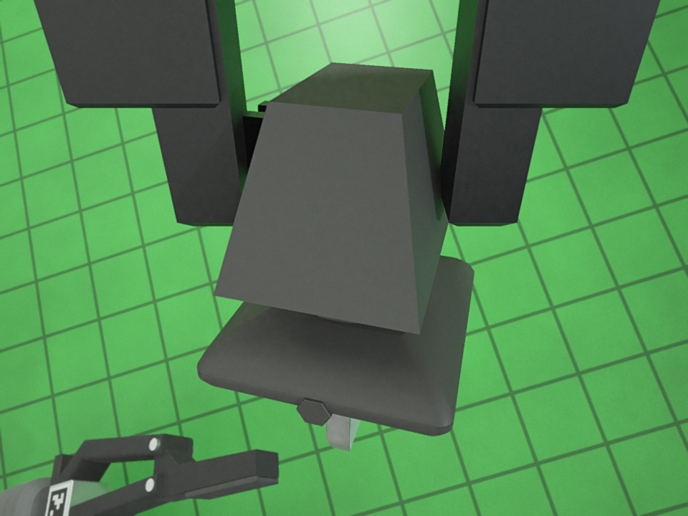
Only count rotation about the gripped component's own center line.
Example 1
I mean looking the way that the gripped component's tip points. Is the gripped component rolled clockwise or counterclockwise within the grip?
clockwise
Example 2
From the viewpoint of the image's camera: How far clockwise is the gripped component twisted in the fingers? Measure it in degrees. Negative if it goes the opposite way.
+16
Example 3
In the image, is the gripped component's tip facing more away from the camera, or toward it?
away
